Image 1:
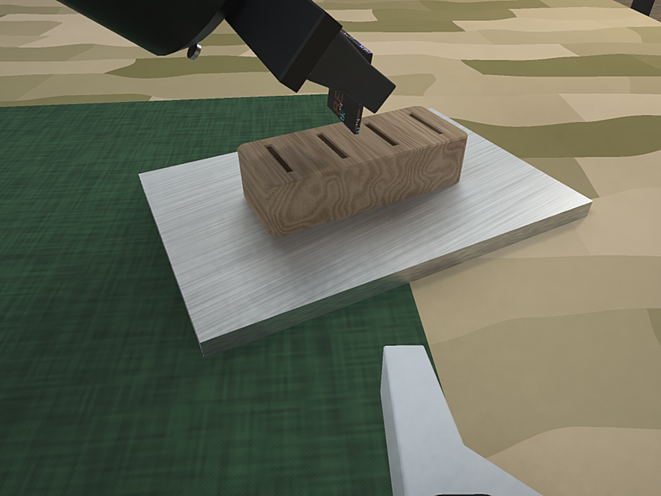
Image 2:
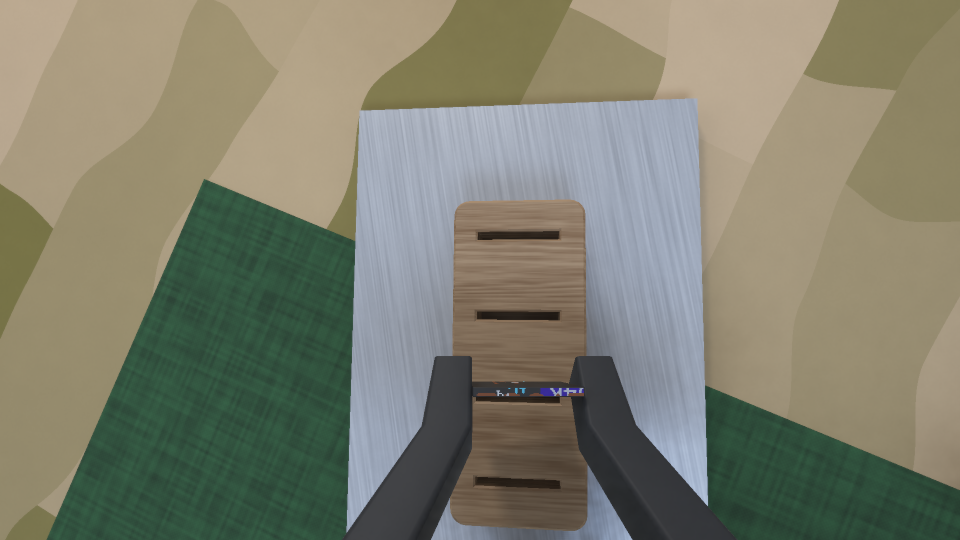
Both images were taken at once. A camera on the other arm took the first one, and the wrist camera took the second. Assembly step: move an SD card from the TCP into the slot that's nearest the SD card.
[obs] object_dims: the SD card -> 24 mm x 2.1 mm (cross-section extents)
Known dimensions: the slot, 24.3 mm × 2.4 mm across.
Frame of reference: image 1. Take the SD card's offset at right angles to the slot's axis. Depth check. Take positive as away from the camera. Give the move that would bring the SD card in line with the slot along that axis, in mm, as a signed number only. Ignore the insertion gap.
-2.4

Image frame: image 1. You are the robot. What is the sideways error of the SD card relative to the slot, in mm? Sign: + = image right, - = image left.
+4.3 mm

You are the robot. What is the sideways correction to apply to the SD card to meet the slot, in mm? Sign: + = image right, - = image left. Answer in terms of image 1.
-4.3 mm

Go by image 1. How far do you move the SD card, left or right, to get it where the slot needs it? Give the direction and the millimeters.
4.3 mm left

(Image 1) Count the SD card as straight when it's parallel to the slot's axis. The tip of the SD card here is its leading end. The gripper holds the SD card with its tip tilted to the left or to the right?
The tip is tilted to the left.

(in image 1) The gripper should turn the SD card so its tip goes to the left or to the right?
So the tip goes to the right.

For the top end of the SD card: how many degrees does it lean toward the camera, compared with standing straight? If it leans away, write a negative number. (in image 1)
+5°
